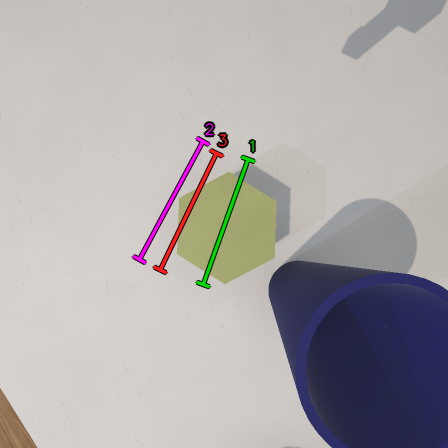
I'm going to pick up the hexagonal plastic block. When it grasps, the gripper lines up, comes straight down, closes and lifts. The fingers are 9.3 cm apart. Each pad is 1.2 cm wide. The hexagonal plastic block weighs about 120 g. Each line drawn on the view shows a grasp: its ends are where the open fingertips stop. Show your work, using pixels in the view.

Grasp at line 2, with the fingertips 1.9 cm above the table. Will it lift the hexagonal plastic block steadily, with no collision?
Open fingertips: (139, 259) and (202, 141)
Way in: clear.
Between the pads: nothing. They close 0.3 cm to the side of it.
Answer: No.
